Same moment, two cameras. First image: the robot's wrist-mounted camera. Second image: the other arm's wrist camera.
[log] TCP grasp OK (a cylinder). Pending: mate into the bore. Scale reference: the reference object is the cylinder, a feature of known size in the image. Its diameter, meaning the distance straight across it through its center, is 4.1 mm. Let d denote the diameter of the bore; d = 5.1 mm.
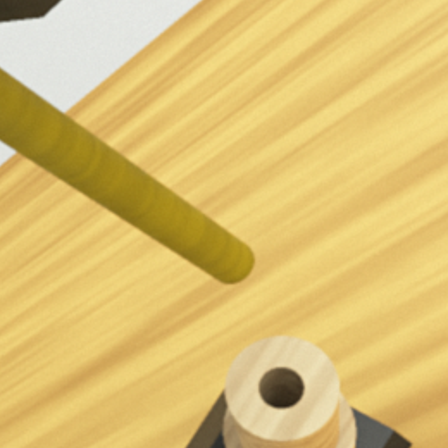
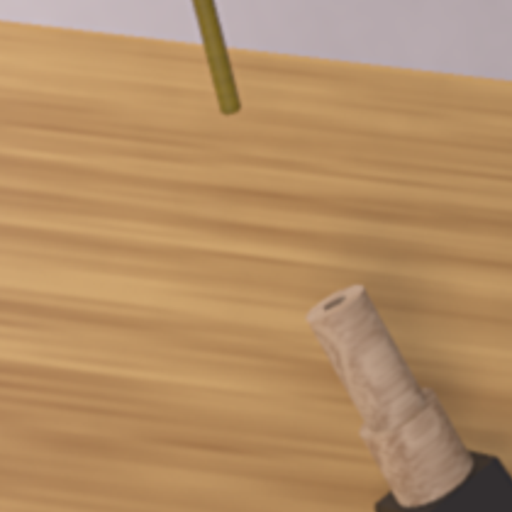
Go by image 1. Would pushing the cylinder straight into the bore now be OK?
Not yet. Swing the cylinder's back end 18 deg to the right, pivoting on its tip. Shift the cylinder 2.3 mm to the right and 2.0 mm toward the bottom of the picture. Then guide it straight in.
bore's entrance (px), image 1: (281, 387)
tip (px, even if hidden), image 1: (234, 264)
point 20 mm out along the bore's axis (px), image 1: (274, 345)
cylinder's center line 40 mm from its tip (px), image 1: (12, 113)
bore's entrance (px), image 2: (334, 303)
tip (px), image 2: (231, 112)
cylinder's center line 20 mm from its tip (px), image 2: (205, 10)
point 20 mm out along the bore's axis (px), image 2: (284, 214)
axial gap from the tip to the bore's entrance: 42.3 mm
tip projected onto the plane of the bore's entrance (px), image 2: (340, 304)
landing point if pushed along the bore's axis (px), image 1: (258, 373)
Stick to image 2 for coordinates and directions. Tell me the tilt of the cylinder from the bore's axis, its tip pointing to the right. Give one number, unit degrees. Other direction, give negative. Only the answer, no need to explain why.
-14
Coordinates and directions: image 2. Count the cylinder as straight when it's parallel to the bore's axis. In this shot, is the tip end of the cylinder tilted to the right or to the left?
It's tilted to the left.
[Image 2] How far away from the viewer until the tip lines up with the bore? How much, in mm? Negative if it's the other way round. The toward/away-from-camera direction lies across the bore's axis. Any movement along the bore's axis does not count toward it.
3.0
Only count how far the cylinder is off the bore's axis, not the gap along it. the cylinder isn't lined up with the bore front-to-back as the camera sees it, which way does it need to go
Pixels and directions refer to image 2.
back, away from the camera
